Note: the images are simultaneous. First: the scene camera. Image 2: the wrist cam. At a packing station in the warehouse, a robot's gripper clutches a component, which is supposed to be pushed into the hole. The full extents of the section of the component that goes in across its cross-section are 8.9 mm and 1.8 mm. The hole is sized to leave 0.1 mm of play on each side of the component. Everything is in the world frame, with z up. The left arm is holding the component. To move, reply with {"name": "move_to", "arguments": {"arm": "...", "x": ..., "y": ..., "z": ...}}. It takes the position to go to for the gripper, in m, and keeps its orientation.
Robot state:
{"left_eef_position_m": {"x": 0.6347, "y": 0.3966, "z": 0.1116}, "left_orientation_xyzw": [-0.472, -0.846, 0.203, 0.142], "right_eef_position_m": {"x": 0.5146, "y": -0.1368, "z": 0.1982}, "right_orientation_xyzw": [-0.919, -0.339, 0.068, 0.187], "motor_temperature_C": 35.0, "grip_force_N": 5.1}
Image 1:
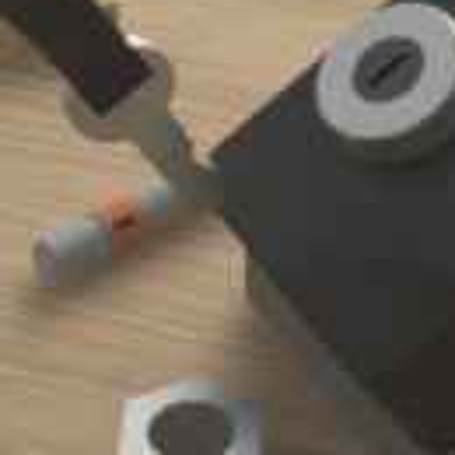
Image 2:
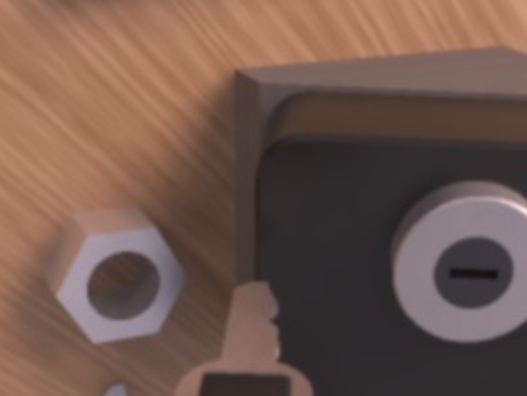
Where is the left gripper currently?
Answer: {"x": 0.6347, "y": 0.3966, "z": 0.1116}

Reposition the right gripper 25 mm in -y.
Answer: {"name": "move_to", "arguments": {"arm": "right", "x": 0.5146, "y": -0.1618, "z": 0.1982}}
